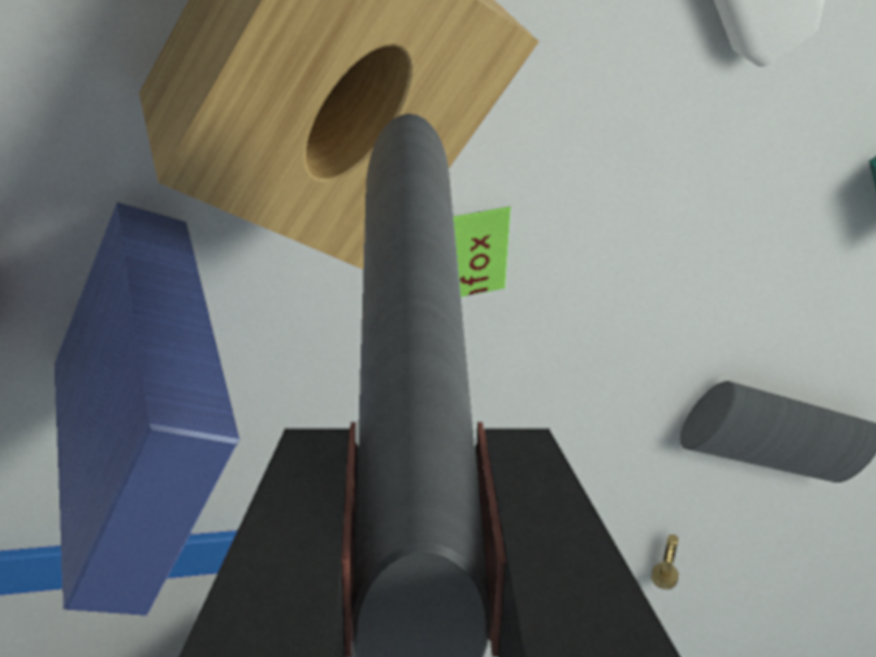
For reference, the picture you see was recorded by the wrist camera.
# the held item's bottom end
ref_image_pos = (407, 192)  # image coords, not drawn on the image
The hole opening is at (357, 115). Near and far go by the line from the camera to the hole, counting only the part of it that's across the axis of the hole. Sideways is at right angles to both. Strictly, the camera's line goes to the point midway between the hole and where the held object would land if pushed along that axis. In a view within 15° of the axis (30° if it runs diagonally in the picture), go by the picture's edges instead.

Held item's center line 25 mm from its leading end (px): (410, 294)
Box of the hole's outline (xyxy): [306, 46, 409, 180]
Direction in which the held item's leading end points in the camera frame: [0.00, -0.66, 0.75]
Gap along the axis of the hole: 29.0 mm
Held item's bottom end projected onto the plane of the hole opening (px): (358, 110)
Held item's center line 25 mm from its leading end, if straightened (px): (464, 285)

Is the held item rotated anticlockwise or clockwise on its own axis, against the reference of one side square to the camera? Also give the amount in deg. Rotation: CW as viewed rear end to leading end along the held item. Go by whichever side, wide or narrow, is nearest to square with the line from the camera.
2° clockwise

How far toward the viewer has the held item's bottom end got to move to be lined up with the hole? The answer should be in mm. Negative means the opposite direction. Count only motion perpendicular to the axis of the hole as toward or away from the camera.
-0.8

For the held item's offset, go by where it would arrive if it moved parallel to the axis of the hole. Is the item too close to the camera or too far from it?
Too close

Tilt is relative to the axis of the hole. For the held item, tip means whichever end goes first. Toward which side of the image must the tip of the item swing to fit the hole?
Left

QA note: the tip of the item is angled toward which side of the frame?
Right

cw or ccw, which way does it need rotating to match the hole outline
cw

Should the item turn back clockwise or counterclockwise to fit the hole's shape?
clockwise
